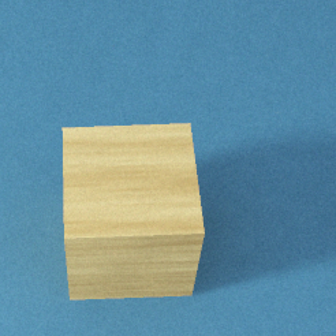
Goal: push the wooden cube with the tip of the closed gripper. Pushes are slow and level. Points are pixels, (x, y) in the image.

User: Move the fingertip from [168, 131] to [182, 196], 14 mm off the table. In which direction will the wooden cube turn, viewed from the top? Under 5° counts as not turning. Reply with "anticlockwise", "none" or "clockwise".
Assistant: clockwise
